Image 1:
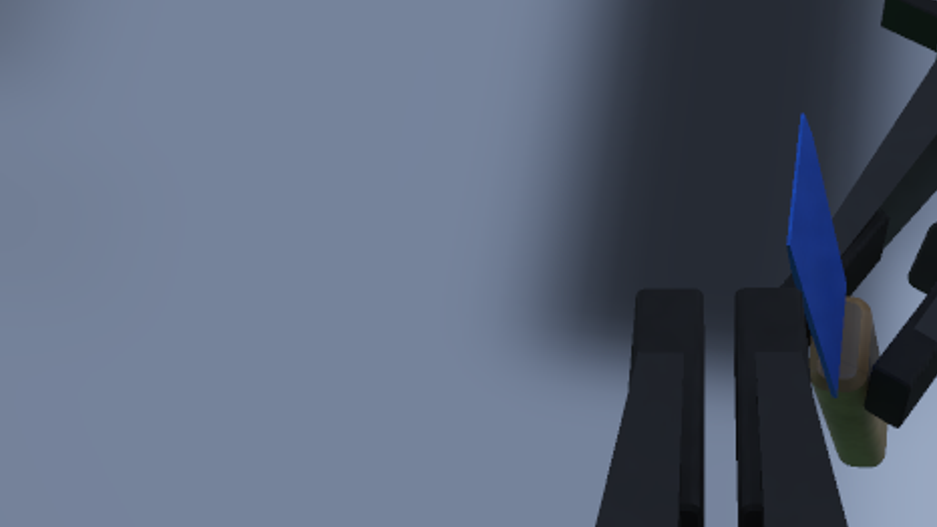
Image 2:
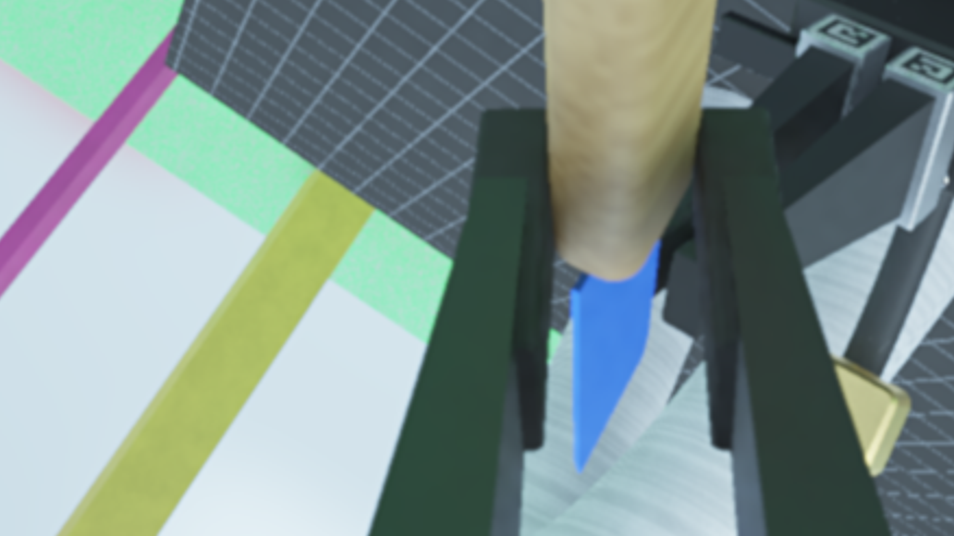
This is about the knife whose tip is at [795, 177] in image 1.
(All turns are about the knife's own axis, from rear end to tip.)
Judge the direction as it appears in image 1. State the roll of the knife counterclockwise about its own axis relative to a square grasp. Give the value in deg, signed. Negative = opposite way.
+28
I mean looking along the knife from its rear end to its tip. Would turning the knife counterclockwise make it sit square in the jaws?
Yes
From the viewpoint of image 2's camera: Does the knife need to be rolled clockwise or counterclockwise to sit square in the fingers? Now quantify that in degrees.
28 deg counterclockwise
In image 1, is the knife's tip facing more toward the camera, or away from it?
Toward
